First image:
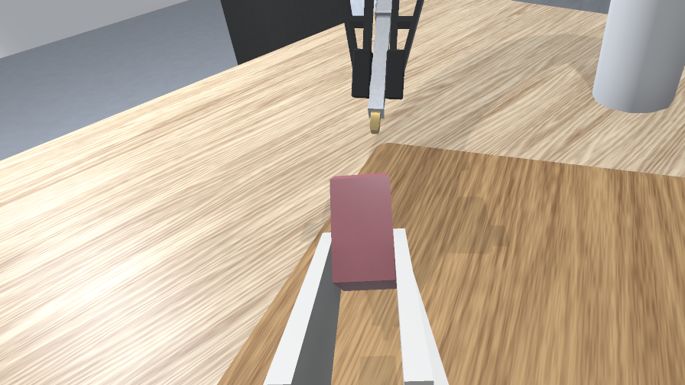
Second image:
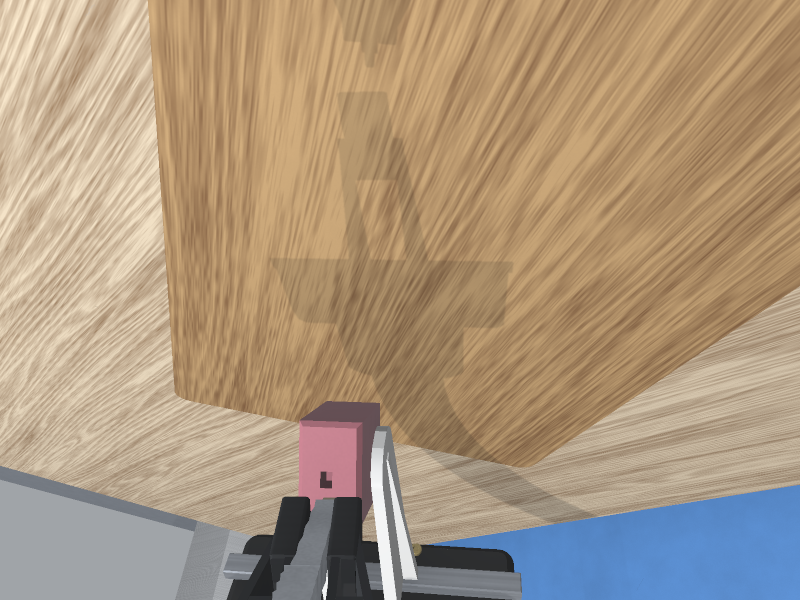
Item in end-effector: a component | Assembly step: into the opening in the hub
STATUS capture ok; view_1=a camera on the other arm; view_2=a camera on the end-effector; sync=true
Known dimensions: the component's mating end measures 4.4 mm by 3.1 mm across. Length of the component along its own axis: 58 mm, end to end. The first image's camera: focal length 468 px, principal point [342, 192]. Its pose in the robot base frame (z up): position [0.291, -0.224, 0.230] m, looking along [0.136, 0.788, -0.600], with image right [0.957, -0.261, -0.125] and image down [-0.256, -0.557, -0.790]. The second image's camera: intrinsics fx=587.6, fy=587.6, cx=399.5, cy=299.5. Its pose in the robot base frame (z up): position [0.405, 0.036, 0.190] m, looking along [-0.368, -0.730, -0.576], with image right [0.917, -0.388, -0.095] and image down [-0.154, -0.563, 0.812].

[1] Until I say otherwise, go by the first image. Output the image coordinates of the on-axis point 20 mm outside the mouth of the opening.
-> [357, 130]

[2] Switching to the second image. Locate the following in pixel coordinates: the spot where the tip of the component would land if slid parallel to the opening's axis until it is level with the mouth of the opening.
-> [346, 481]

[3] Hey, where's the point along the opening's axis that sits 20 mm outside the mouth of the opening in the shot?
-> [305, 505]

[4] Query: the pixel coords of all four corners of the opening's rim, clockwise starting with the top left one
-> [320, 471], [332, 471], [332, 488], [320, 488]

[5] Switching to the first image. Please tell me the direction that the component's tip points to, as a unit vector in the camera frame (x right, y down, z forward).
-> [-0.10, 0.96, -0.28]

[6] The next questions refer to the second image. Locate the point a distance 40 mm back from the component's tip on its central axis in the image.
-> [305, 584]

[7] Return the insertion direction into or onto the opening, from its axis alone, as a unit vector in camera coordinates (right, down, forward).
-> [0.12, 0.00, 0.99]

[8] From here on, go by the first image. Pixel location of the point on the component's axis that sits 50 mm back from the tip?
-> [385, 7]

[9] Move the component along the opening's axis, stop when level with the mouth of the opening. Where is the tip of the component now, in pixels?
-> [377, 184]

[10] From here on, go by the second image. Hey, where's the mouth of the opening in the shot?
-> [326, 479]

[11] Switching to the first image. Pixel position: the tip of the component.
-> [374, 132]

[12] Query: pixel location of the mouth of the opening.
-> [359, 185]

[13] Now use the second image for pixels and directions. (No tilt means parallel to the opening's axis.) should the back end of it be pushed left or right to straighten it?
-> left

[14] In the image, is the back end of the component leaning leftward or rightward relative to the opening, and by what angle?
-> Rightward, 8°

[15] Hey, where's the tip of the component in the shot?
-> [330, 504]

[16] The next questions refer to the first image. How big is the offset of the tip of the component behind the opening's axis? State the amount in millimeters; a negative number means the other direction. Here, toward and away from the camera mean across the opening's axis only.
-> -0.3

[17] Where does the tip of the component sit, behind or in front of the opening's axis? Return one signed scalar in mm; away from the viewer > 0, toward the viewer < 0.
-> -0.3
